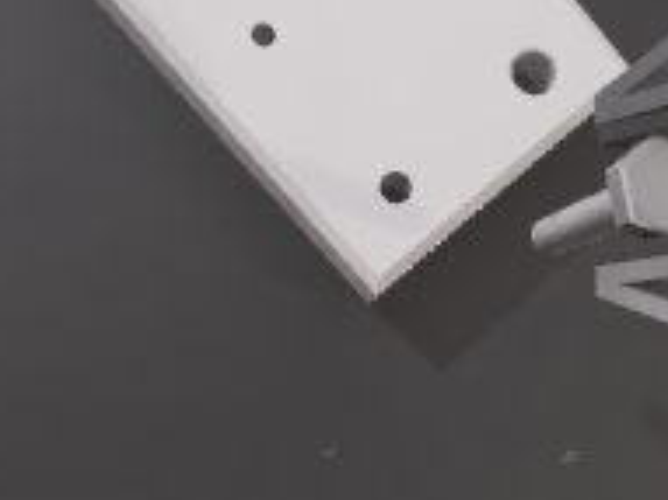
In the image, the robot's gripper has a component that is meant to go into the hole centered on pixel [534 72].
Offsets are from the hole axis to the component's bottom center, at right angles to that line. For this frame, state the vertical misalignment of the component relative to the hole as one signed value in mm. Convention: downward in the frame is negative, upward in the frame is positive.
-29.2 mm
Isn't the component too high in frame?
No
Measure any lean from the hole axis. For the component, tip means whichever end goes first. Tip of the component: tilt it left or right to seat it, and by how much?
Right by 6.5°
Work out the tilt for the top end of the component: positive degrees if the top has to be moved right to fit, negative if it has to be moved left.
-6.5°
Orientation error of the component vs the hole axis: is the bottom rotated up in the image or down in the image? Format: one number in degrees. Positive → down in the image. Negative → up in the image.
0.7
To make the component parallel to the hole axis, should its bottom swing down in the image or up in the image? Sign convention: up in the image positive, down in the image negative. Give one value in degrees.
0.7
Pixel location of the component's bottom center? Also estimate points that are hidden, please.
(549, 236)
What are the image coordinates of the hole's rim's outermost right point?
(556, 74)
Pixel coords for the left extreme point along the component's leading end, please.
(531, 235)
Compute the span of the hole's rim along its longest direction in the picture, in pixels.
47 px
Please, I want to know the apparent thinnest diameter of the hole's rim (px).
43 px
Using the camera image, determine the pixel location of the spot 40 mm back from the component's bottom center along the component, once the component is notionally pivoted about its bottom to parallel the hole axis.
(623, 191)
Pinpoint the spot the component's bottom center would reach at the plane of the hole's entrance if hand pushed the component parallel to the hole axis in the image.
(524, 251)
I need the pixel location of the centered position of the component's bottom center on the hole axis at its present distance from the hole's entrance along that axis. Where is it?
(560, 39)
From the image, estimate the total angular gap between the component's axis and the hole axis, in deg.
6.6°
